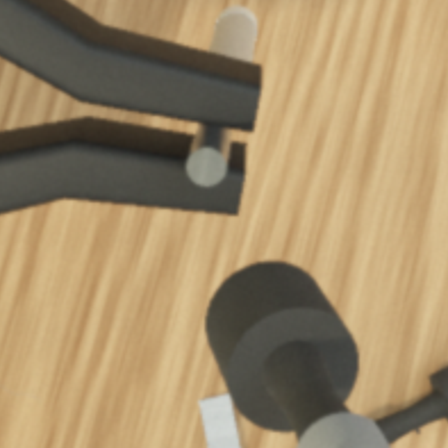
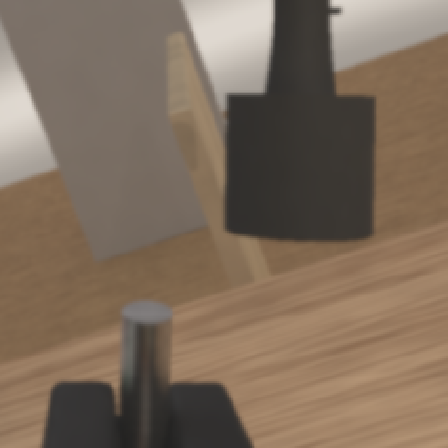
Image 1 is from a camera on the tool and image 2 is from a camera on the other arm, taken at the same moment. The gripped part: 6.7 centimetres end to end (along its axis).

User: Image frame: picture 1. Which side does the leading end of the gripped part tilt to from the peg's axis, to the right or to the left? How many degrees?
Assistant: 13.7 degrees left
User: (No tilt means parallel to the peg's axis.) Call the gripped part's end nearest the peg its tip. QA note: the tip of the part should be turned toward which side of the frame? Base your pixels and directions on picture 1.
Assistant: Right
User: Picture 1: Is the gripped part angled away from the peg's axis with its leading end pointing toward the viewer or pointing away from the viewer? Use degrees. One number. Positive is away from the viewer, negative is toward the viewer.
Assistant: -1.3
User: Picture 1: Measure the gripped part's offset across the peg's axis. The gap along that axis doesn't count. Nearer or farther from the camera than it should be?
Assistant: farther
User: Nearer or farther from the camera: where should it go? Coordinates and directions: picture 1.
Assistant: nearer
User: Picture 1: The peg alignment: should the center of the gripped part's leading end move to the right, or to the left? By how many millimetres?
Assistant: 10.4 mm left
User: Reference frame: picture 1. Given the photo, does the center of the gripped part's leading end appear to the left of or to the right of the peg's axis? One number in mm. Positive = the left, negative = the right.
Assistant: -10.4
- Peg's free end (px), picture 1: (206, 167)
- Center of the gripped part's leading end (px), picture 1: (265, 317)
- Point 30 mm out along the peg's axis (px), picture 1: (192, 235)
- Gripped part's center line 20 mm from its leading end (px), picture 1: (301, 384)
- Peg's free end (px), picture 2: (147, 312)
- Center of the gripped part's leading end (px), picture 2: (297, 232)
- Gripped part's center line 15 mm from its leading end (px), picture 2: (299, 106)
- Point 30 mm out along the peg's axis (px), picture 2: (157, 38)
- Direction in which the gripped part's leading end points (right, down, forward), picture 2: [-0.02, 1.00, -0.01]
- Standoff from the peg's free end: 4.8 mm
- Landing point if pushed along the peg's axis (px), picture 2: (294, 270)
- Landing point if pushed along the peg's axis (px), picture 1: (266, 305)
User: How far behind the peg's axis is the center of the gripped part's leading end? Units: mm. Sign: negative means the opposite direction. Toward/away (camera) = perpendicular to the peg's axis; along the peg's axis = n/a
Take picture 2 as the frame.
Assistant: 15.0
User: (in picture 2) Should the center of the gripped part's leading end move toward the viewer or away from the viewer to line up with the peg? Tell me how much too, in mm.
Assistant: 15.0 mm toward
